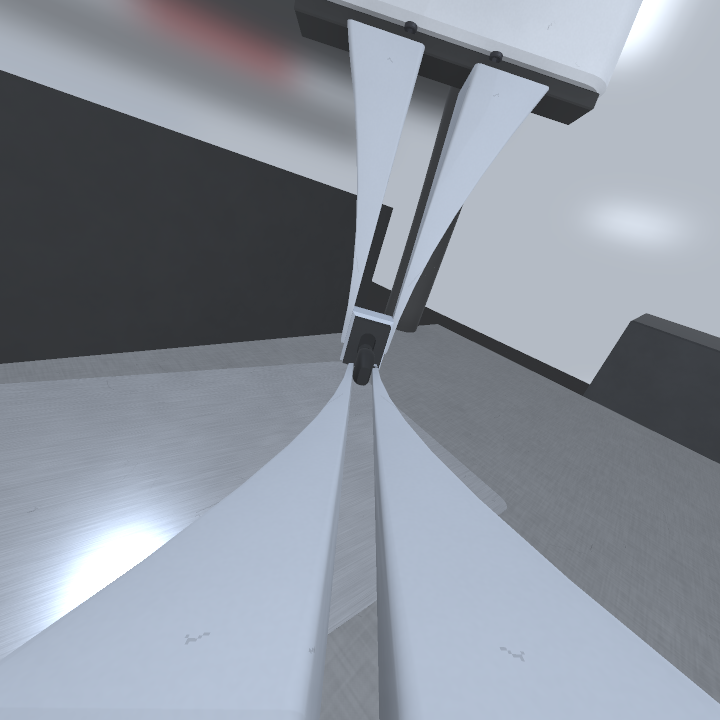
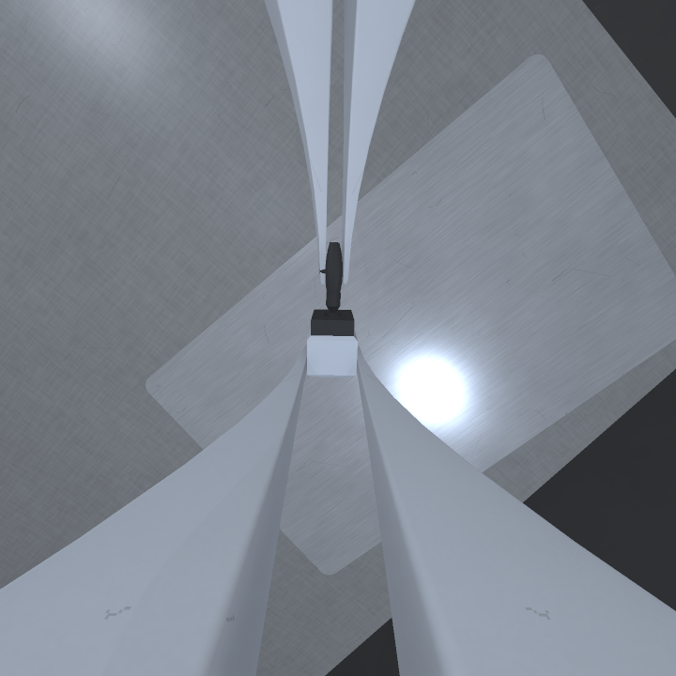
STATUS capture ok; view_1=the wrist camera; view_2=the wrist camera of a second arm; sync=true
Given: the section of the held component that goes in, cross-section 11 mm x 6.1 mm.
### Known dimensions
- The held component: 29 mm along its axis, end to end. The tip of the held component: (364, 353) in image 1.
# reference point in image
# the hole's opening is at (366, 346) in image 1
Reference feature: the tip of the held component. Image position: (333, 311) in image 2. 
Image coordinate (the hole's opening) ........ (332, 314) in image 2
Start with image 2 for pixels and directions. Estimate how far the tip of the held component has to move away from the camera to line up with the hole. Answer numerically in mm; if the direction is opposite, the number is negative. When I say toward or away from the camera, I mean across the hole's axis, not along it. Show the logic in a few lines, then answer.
Image 2: leading end at (333, 311), hole at (332, 314)
Image 1: leading end at (364, 353), hole at (366, 346)
Let g be the gap along the axis, d the offset away from image 2's camera, and s the offset to the right in image 2
s ≈ 0.1 mm
In image 2 it looks 1.2 mm out along the axis: 0.98 g + 0.2 d = 1.2
In image 1 it looks 3.4 mm out along the axis: 0.28 g + 0.92 d - 0.26 s = 3.4
Solving: g = 0.5 mm, d = 3.6 mm
Final answer: -3.6
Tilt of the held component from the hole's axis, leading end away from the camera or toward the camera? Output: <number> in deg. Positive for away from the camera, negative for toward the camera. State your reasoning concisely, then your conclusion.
If it were straight, the held component would be seen about 79° from end-on
It's seen about 79° from end-on
Its back end leans 79 - 79 = 0°
Final answer: 0
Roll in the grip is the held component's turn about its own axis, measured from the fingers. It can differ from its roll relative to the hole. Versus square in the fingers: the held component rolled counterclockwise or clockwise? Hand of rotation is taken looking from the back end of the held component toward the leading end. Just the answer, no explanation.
clockwise
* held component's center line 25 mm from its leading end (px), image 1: (363, 373)
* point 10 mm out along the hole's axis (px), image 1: (366, 352)
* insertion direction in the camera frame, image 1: [0.02, -0.32, 0.95]
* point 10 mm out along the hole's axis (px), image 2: (333, 290)
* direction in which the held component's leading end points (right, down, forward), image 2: [-0.03, 0.96, 0.27]
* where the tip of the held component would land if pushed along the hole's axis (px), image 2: (332, 312)
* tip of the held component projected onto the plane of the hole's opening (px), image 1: (364, 353)
